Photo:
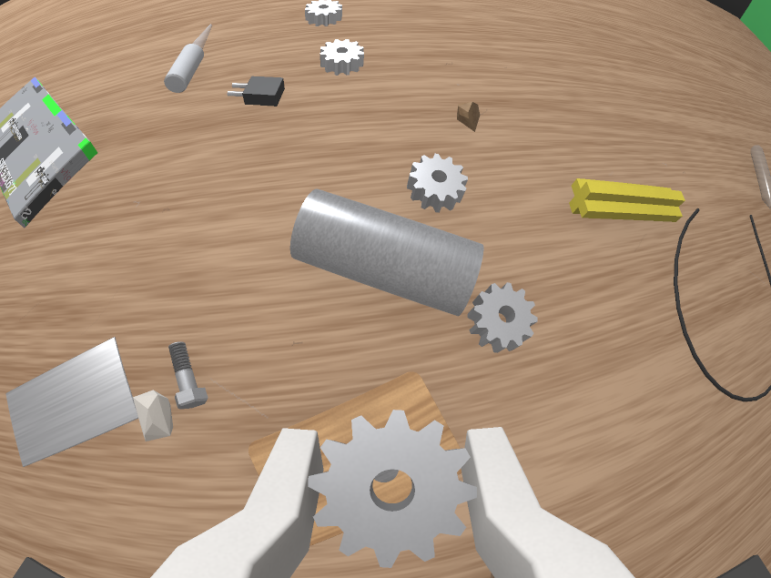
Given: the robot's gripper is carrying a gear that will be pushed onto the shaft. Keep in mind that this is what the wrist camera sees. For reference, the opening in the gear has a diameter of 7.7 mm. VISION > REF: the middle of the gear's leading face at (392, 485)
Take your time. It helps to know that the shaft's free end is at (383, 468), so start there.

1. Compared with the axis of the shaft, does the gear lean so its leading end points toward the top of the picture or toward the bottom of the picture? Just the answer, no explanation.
down
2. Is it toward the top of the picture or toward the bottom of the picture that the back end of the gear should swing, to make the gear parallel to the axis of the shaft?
down
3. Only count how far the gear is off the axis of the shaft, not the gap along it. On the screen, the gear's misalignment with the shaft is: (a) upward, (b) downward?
(b) downward
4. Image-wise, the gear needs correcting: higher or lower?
Higher
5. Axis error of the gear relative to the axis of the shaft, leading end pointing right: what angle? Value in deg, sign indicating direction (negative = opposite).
6
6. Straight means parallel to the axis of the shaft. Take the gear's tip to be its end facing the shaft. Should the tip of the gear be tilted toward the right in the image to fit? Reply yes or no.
no
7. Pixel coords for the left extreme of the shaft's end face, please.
(368, 468)
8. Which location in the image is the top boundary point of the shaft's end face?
(383, 454)
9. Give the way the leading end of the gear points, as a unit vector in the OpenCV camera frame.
[0.02, 0.51, 0.86]
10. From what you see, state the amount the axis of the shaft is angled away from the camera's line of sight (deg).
7
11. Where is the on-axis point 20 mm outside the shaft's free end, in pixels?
(392, 477)
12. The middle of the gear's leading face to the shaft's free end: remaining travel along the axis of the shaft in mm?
Can't tell exactly from nearly end-on: roughly 16 to 27 mm. A look from the side would help.
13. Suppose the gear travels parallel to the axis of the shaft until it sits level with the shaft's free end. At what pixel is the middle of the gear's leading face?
(383, 474)
